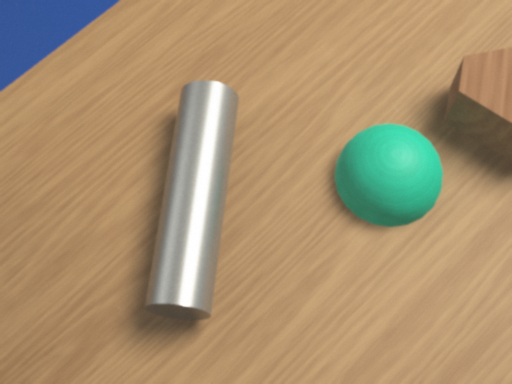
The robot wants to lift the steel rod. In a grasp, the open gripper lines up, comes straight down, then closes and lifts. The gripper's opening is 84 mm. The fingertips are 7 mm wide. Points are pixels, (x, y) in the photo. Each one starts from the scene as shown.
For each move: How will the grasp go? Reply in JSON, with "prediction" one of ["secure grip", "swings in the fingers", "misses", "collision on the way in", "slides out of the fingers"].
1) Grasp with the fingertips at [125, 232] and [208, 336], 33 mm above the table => {"prediction": "slides out of the fingers"}
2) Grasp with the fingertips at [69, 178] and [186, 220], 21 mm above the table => {"prediction": "collision on the way in"}
